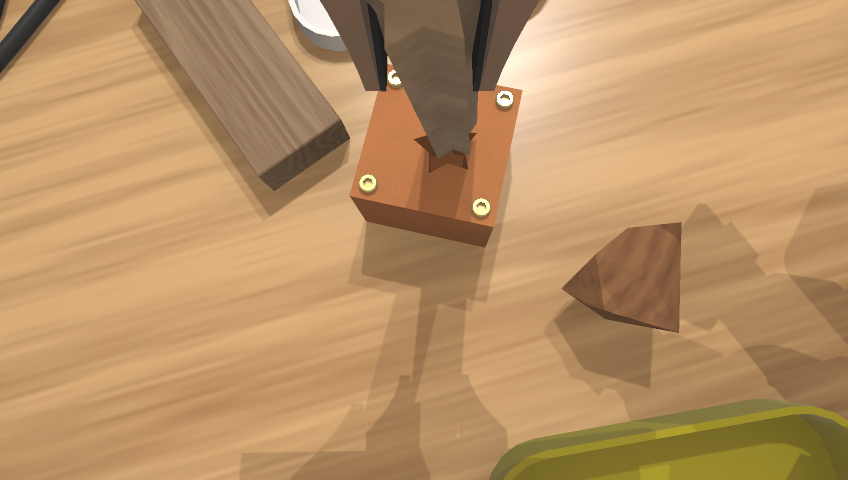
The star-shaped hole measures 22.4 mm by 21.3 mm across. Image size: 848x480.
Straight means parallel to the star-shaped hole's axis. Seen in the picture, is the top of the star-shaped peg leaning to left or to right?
left

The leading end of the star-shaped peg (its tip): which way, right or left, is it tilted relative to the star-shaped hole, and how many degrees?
Right, 3°

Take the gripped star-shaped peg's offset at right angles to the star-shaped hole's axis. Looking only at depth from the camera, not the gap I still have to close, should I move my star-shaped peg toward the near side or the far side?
Toward the near side.

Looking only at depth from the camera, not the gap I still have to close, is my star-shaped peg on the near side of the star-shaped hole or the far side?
It's on the far side.

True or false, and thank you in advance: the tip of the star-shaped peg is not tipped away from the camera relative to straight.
False

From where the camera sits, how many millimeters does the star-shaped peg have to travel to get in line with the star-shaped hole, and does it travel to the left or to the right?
2 mm, to the left

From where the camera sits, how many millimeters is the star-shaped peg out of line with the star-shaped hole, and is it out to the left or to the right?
2 mm, to the right

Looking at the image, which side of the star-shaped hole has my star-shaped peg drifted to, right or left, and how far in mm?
Right, 2 mm
